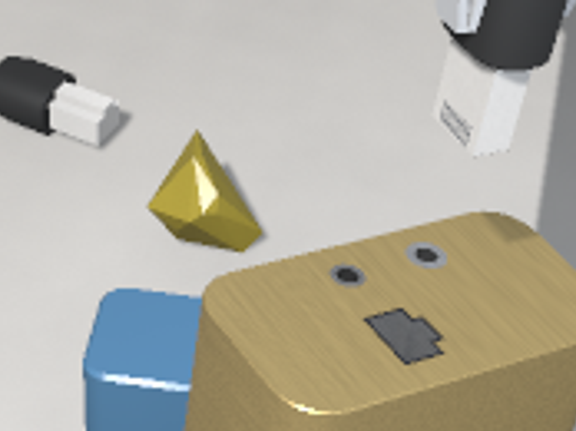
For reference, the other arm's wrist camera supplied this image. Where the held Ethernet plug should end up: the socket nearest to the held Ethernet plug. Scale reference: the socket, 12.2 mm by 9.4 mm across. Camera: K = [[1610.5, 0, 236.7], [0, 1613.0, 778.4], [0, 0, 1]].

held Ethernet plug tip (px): (469,133)
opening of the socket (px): (403,336)
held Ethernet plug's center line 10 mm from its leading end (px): (486,72)
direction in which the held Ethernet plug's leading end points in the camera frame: [-0.13, 0.60, 0.79]
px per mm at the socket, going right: 5.7
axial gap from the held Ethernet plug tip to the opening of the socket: 40.5 mm
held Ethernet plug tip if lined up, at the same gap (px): (459,122)
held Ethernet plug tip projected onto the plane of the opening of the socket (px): (412,347)
